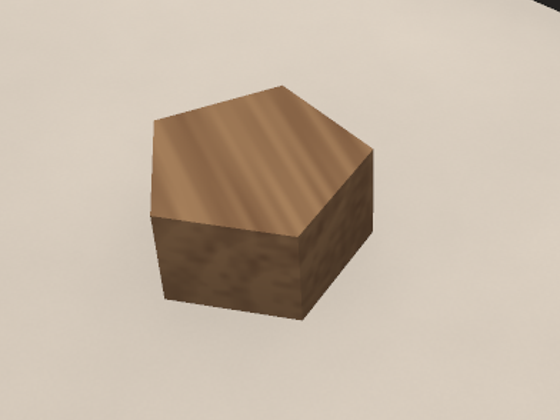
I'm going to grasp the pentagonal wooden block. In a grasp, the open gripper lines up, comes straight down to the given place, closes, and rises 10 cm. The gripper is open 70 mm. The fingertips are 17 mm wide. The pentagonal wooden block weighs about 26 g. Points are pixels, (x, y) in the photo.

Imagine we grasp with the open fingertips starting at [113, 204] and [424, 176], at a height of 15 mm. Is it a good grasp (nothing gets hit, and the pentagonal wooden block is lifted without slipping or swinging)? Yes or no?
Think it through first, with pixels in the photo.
Way in: clear.
The fingers overlap it by 10 mm from their tips.
Width at the pads: 48 mm
Once gripped, the pads press on it head-on.
Weight: about 26 g
Center of mass: [255, 200], 2 mm horizontally from the middle of where it's gripped
The pads can hold that.
Answer: Yes
